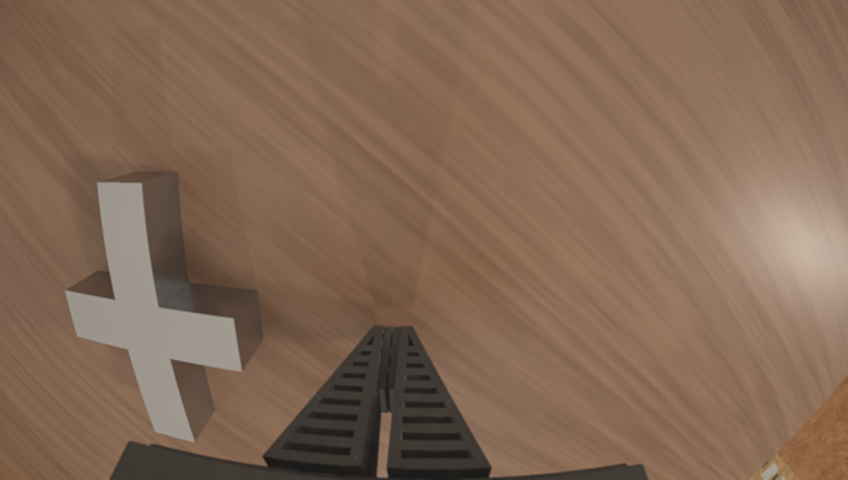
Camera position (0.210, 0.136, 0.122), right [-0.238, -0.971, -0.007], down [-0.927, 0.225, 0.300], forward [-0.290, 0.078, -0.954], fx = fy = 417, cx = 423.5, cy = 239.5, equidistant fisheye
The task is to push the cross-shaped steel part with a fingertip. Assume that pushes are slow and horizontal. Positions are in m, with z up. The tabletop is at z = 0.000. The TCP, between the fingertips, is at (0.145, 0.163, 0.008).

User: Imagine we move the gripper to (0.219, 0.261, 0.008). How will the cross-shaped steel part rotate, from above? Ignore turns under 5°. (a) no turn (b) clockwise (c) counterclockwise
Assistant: c

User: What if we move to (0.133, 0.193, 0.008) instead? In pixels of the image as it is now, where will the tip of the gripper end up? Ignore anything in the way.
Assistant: (320, 383)
